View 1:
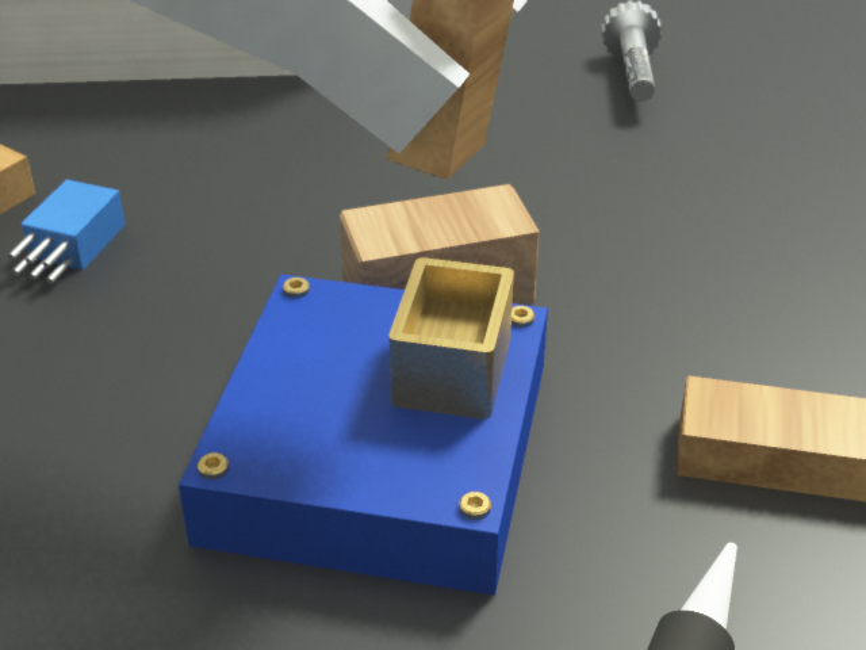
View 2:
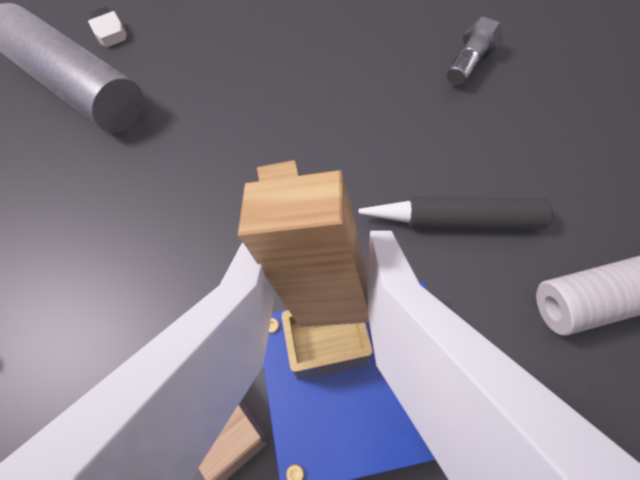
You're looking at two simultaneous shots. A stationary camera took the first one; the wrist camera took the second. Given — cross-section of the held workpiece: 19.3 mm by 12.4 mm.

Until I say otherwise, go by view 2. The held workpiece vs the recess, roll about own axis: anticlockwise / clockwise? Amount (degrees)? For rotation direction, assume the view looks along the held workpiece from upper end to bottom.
12° clockwise
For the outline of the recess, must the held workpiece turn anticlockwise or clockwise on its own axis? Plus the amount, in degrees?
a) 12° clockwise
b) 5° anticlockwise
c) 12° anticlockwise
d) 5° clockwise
c
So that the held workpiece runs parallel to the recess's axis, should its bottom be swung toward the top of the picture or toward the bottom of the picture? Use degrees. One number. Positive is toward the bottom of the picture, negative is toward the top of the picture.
-6
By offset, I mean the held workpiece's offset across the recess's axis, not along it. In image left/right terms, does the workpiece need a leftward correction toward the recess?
Yes
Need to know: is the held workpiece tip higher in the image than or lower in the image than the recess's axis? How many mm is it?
2.4 mm lower
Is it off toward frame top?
No
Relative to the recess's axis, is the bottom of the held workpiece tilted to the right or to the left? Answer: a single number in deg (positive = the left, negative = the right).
-10
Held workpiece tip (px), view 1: [436, 153]
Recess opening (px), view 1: [453, 302]
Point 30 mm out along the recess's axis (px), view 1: [455, 182]
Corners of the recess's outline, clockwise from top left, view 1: [425, 264], [502, 274], [483, 343], [401, 333]
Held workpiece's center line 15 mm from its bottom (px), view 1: [450, 80]
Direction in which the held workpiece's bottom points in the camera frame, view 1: [-0.17, 0.83, 0.53]
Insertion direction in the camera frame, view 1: [0.00, 0.77, 0.64]
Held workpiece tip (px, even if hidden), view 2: [335, 304]
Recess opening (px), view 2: [325, 332]
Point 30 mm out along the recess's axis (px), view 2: [323, 305]
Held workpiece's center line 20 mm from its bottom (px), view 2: [319, 268]
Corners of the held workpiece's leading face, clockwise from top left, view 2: [303, 288], [368, 282], [370, 321], [301, 326]
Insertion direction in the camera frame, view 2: [0.04, 0.46, 0.89]
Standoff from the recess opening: 38.0 mm
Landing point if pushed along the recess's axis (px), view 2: [336, 339]
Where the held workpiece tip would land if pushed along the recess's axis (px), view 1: [435, 309]
